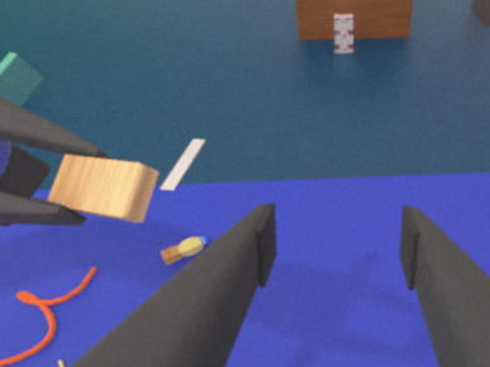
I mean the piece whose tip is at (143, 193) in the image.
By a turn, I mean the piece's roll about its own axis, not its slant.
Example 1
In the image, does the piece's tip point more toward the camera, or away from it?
toward
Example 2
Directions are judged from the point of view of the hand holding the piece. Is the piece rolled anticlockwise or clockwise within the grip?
clockwise
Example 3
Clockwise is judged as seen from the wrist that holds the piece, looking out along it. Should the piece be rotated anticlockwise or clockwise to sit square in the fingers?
anticlockwise
